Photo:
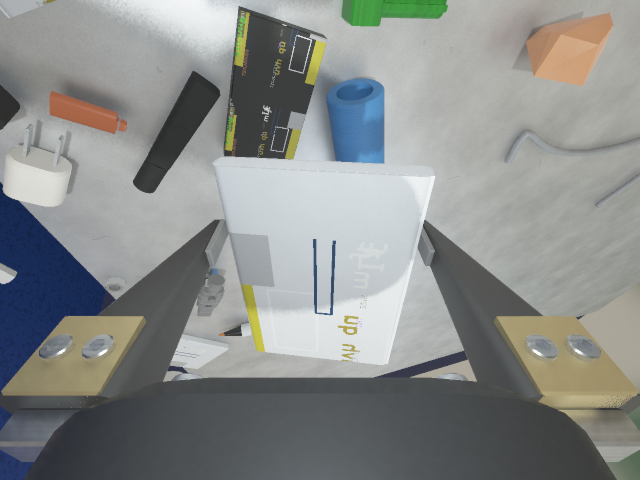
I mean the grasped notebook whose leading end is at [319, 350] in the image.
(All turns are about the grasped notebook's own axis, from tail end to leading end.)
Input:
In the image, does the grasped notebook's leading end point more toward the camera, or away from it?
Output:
away
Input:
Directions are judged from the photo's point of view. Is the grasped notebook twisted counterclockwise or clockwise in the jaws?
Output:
clockwise
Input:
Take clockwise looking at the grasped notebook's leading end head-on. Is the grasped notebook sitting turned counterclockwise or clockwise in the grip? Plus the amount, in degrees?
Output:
7 degrees counterclockwise
